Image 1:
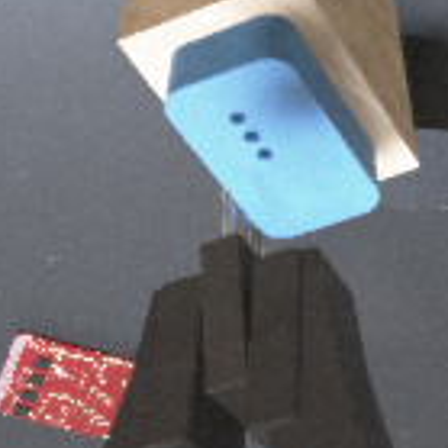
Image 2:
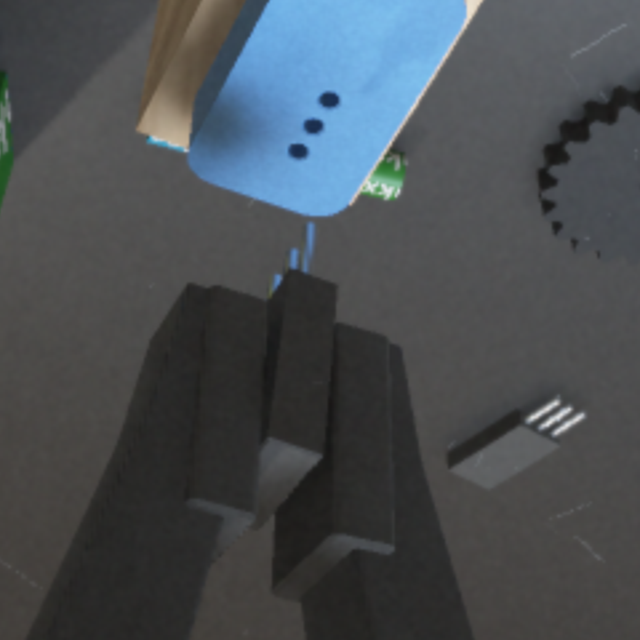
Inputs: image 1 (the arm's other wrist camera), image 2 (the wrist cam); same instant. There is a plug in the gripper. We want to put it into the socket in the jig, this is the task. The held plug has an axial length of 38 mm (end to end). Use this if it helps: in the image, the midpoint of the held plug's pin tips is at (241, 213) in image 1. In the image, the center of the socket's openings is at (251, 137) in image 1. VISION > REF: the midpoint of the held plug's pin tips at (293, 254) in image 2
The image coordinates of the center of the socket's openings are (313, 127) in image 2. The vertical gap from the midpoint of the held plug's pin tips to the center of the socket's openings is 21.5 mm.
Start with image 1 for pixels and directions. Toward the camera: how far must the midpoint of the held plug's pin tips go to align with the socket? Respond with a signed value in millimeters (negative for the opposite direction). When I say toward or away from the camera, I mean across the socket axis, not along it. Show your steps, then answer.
Image 1: tip at (241, 213), socket at (251, 137)
Image 2: tip at (293, 254), socket at (313, 127)
Let g be the gap along the axis, d the offset away from image 1's camera, and s the offset to the right in image 1
s ≈ -1.4 mm
In image 1 it looks 12.3 mm out along the axis: 0.71 g + 0.7 d = 12.3
In image 2 it looks 16.4 mm out along the axis: 0.63 g - 0.45 d - 0.62 s = 16.4
Solving: g = 21.6 mm, d = -4.3 mm
=> -4.3

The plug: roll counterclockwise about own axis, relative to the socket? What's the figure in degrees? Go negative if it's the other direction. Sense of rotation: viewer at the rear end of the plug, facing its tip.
0

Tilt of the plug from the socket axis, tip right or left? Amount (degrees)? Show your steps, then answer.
Tip at (241, 213)
20 mm back along its center line: (248, 312)
If it were straight, that would be at (237, 315)
The difference has a component of 10.7 px right
At about 7.01 px/mm, that's 10.7 / 7.01 = 1.5 mm
Its rear end leans asin(1.5 / 20) = 4° that way, so its tip points left
=> Left, 4 degrees

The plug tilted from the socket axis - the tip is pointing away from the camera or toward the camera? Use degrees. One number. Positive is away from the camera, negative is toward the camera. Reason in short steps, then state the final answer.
Tip at (241, 213)
20 mm back along its center line: (248, 312)
If it were straight, that would be at (237, 315)
The difference has a component of 2.6 px toward the camera
At about 3.81 px/mm, that's 2.6 / 3.81 = 0.7 mm
Its rear end leans asin(0.7 / 20) = 2° that way, so its tip points away from the camera
=> +2
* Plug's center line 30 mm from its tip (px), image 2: (269, 434)
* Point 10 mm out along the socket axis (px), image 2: (313, 174)
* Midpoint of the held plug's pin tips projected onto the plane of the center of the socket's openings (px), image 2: (294, 146)
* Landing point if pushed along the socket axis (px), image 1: (244, 120)

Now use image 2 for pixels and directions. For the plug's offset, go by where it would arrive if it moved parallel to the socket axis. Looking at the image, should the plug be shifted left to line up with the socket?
No
